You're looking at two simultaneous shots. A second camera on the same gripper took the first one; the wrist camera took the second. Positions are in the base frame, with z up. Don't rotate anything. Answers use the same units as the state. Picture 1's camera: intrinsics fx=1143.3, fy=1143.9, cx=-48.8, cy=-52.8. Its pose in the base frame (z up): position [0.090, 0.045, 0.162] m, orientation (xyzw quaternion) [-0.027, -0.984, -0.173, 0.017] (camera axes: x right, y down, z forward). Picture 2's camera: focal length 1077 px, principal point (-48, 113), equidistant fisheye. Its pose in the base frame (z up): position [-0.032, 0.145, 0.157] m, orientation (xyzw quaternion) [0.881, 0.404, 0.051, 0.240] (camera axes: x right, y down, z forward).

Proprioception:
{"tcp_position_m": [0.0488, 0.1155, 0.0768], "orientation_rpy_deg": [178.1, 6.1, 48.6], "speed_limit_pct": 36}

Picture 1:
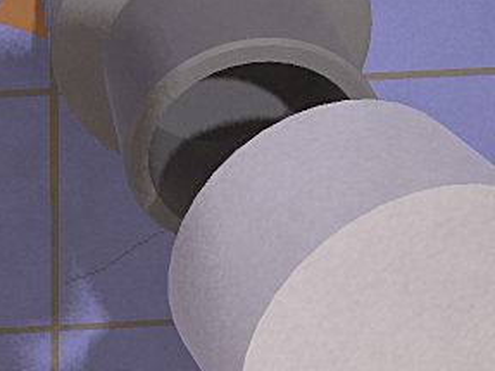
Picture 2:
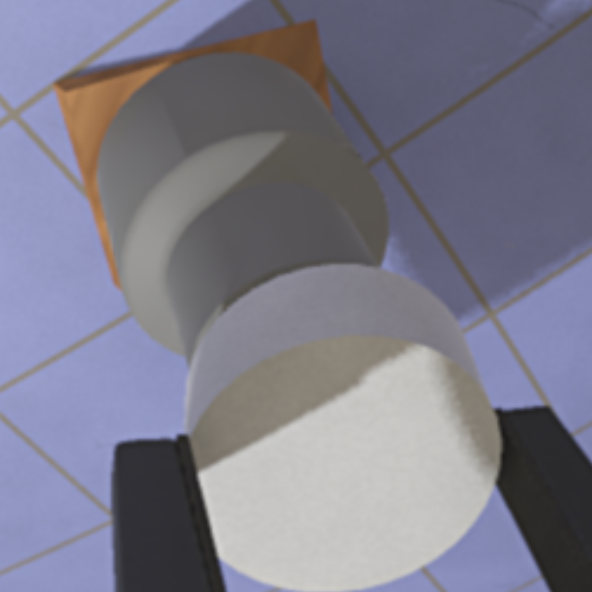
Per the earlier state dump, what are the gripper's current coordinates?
[0.0488, 0.1155, 0.0768]

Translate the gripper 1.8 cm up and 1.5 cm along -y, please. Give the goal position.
[0.0488, 0.1005, 0.0948]

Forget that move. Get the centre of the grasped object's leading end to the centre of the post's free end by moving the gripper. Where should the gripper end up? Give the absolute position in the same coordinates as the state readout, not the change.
[0.0522, 0.1117, 0.0640]
